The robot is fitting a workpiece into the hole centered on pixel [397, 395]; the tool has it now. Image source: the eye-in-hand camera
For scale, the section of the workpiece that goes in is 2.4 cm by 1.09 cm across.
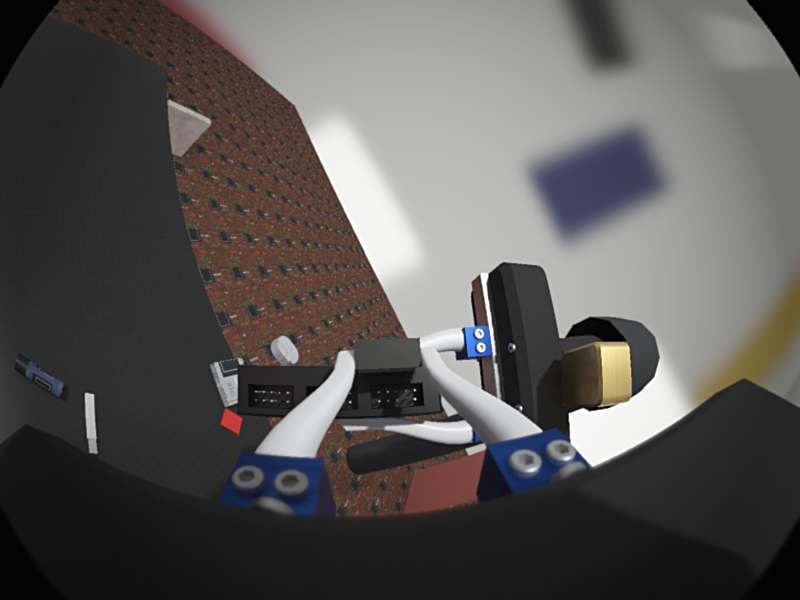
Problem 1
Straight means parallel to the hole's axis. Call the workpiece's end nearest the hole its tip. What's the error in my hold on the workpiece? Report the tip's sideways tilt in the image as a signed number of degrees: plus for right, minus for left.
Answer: -3°

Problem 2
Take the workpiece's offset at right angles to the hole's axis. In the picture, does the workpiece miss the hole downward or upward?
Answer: It misses upward in the picture.

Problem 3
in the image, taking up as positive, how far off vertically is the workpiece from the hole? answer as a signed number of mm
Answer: +16.2 mm

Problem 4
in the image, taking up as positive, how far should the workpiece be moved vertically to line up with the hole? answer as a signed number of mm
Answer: -16.2 mm

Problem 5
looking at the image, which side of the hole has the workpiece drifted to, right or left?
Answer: left
